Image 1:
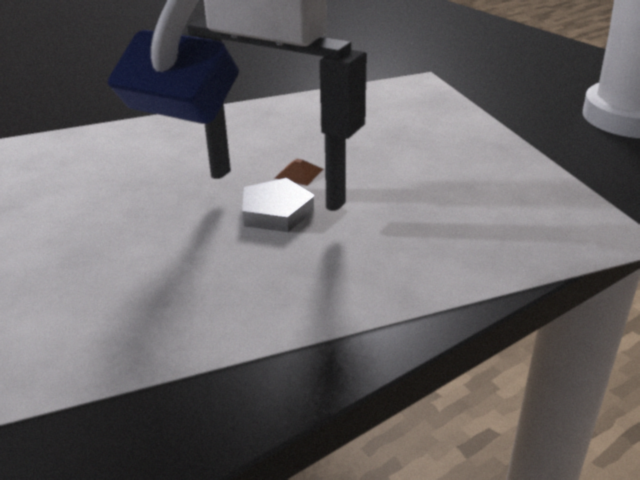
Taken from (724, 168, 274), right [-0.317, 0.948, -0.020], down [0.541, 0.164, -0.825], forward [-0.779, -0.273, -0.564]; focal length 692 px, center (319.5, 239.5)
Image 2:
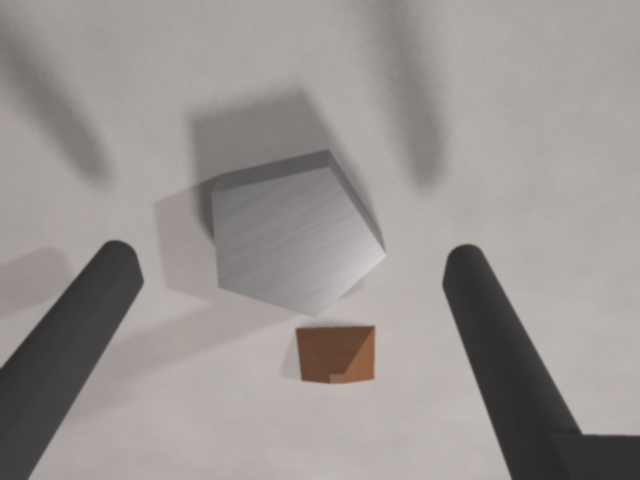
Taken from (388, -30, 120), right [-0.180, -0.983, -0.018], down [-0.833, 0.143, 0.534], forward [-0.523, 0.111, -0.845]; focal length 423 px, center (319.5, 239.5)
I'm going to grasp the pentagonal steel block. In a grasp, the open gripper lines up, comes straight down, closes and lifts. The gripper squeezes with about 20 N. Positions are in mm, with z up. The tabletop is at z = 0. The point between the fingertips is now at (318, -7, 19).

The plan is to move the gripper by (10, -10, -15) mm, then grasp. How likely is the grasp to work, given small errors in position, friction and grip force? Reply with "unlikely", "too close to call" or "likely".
likely

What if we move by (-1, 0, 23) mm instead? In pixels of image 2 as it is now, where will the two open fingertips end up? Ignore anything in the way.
(106, 323) and (465, 328)
